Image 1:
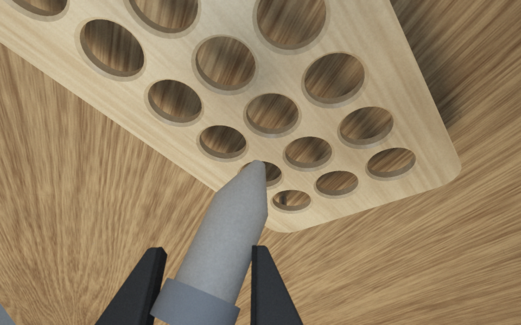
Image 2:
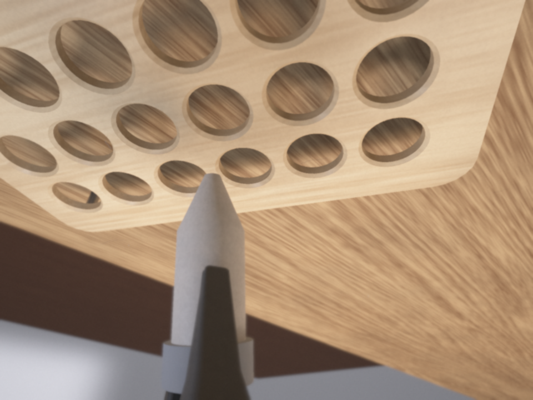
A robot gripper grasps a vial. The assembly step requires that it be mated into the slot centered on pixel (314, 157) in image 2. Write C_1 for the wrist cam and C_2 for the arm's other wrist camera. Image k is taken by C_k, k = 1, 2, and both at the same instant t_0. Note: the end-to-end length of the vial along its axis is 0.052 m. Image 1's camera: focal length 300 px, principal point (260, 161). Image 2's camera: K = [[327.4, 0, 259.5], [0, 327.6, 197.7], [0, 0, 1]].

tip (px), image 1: (259, 163)
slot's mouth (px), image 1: (260, 176)
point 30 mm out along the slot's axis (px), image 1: (256, 235)
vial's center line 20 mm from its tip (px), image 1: (236, 217)
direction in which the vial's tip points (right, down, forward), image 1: [0.35, -0.82, 0.46]
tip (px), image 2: (212, 175)
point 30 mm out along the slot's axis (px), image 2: (319, 230)
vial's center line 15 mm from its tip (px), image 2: (211, 228)
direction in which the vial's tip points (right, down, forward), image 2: [-0.02, -0.96, 0.29]
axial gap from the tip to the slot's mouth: 0.0214 m
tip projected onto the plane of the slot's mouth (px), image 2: (221, 125)
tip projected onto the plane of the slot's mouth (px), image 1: (262, 121)
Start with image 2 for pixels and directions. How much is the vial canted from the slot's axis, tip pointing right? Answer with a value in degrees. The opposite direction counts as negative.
-4
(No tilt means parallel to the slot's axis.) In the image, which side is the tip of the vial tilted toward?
Left
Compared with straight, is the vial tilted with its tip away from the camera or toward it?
It's tilted with its tip toward the camera.
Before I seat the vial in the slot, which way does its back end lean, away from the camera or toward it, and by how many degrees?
Away from the camera, by 20 degrees.
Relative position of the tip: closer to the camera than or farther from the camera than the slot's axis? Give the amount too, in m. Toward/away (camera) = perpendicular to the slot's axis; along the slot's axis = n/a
0.0125 m closer
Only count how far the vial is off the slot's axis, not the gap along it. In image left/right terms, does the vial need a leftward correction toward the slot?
No
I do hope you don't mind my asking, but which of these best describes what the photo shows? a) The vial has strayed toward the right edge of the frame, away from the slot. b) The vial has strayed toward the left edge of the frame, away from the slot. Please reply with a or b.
b
